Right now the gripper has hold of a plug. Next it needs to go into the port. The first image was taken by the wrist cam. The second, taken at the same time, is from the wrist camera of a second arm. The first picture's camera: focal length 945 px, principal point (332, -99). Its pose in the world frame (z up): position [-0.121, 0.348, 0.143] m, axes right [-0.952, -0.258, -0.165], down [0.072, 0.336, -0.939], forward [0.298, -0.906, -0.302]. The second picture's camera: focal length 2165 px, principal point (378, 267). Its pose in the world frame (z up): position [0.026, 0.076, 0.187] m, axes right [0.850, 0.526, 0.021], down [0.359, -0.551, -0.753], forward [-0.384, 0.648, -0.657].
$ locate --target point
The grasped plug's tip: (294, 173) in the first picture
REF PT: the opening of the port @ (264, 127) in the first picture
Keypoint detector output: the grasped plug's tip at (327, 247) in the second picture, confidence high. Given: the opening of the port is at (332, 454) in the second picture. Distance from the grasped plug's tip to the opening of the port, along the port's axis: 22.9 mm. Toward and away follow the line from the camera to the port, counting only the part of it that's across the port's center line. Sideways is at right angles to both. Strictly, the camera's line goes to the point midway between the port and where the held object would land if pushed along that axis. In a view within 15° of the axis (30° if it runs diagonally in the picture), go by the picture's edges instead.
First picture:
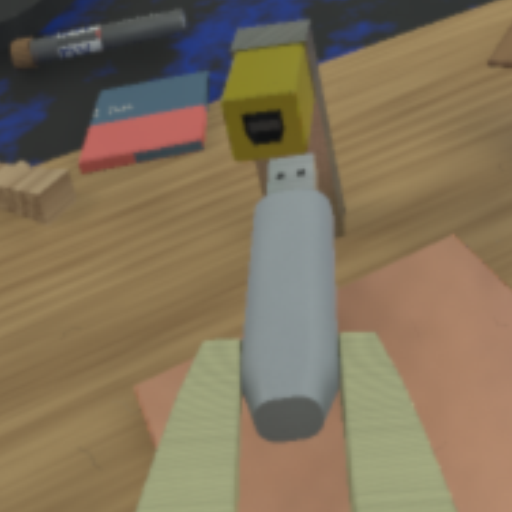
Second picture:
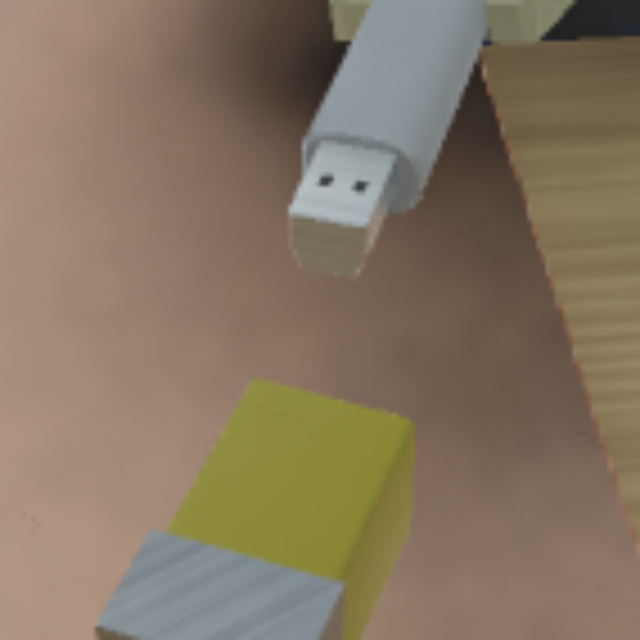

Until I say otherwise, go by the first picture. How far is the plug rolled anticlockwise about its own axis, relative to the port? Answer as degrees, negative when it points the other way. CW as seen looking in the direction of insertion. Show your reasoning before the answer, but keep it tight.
Across its leading end, its midline runs from (272, 176) to (316, 170)
Matched to the port, that would run from (272, 176) to (316, 169)
So it's rolled about 1° clockwise
Answer: -1
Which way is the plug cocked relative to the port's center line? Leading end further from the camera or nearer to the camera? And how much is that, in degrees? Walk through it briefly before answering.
Leading end at (294, 173)
50 mm back along its center line: (289, 398)
If it were straight, that would be at (262, 401)
The difference has a component of 6.5 px nearer to the camera
At about 6.09 px/mm, that's 6.5 / 6.09 = 1.1 mm
Its back end leans asin(1.1 / 50) = 1° that way, so its leading end points further from the camera
Answer: further, 1°
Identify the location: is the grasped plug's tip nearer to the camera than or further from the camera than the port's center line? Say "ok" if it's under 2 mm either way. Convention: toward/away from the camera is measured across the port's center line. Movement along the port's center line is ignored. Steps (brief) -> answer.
The first picture: leading end at (294, 173), port at (264, 127)
The second picture: leading end at (327, 247), port at (332, 454)
Let g be the gap along the axis, d the offset away from the first picture's camera, and s the offset to the right in the first picture
s ≈ 7.3 mm
In the first picture it looks 6.6 mm out along the axis: 0.54 g + 0.84 d - 0.03 s = 6.6
In the second picture it looks 17.7 mm out along the axis: 0.76 g - 0.52 d - 0.4 s = 17.7
Solving: g = 22.7 mm, d = -6.5 mm
Answer: nearer
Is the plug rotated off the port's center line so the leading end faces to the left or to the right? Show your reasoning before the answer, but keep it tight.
Leading end at (294, 173)
50 mm back along its center line: (289, 398)
If it were straight, that would be at (262, 401)
The difference has a component of 26.2 px to the right
At about 7.78 px/mm, that's 26.2 / 7.78 = 3.4 mm
Its back end leans asin(3.4 / 50) = 4° that way, so its leading end points to the left
Answer: left
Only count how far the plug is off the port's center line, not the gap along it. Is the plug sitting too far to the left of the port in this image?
No
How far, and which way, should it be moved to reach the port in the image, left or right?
7.3 mm left
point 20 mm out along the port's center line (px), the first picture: (251, 186)
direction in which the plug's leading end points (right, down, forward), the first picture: [-0.02, -0.30, 0.95]
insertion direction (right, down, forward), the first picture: [0.05, -0.31, 0.95]
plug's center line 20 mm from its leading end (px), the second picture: (380, 128)
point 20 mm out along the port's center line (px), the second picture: (402, 315)
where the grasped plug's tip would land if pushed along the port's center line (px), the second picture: (240, 401)
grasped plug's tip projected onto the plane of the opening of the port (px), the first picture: (304, 106)
